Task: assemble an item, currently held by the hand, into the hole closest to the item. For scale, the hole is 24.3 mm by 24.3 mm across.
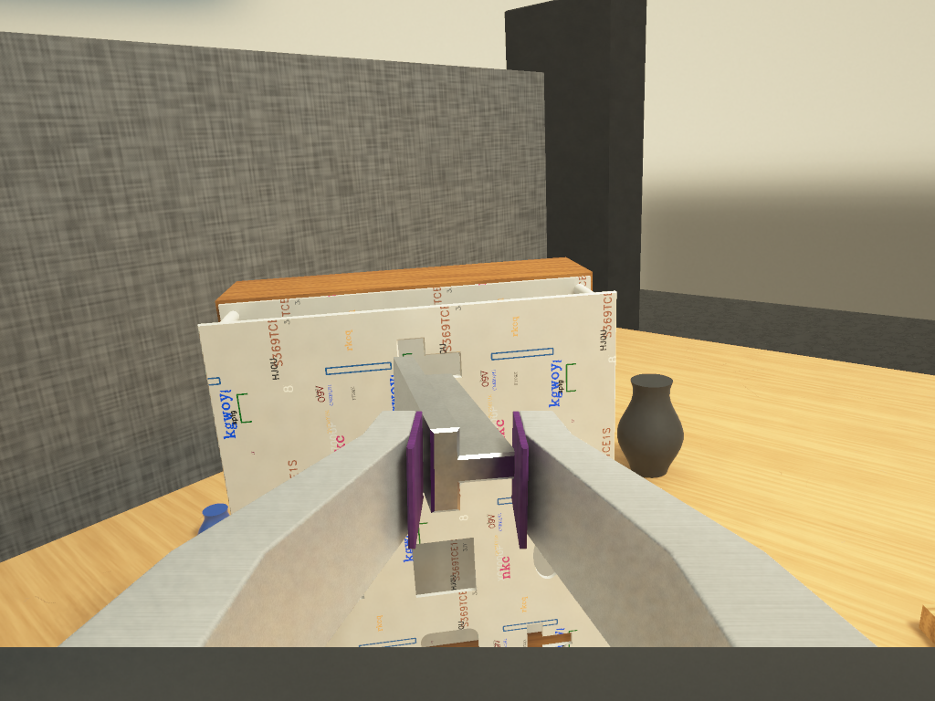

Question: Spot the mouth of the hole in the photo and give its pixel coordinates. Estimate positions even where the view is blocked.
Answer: (430, 367)

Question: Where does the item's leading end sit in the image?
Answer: (422, 383)

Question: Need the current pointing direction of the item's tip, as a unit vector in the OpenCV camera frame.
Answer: [-0.21, -0.19, 0.96]

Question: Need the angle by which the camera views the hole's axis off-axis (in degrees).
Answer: 18

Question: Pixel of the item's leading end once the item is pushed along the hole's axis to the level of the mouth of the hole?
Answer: (419, 365)

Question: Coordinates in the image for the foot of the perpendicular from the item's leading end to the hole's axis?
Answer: (434, 385)

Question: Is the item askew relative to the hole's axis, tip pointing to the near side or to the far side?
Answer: far side

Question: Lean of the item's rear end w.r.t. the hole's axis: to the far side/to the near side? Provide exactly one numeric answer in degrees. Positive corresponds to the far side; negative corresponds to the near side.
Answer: -4

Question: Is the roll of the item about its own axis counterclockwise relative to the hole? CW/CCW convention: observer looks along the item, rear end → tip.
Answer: no

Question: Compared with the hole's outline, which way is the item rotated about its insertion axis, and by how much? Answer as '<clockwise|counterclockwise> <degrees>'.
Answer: clockwise 4

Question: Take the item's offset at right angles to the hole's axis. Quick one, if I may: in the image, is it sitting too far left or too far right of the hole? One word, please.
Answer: left

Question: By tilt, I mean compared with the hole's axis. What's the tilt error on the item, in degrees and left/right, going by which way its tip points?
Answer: 6° left

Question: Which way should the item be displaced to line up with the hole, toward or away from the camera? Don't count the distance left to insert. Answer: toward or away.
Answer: away

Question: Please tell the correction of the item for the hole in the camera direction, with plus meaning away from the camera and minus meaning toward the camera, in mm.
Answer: +1.7 mm
